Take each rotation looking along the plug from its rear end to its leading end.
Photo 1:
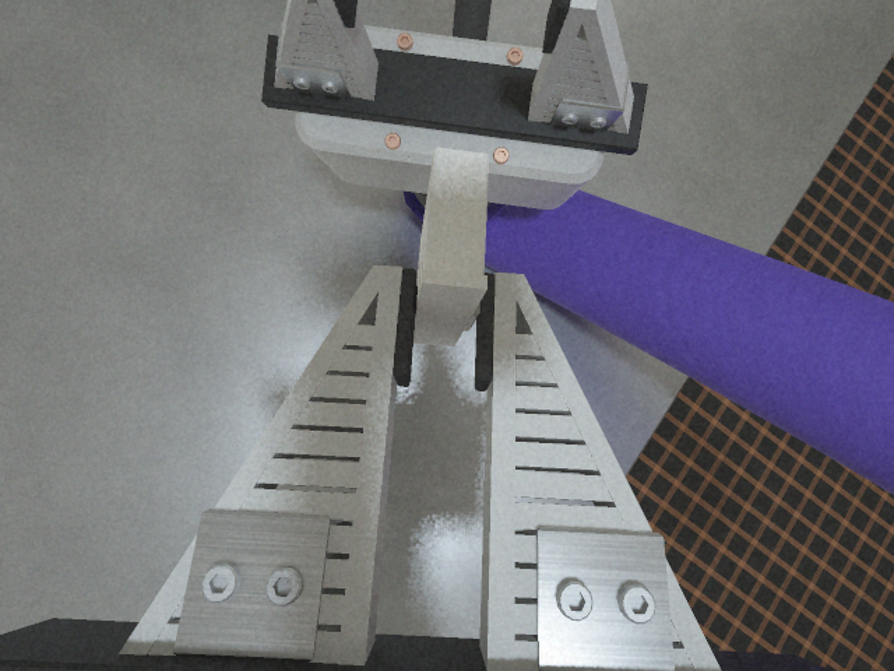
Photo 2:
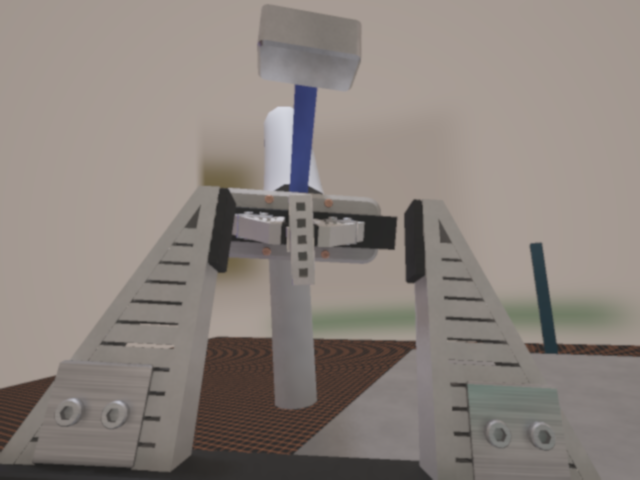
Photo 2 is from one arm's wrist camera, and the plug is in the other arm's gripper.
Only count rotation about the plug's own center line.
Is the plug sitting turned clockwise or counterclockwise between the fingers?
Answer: Clockwise
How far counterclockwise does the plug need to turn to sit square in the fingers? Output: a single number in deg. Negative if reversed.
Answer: +6
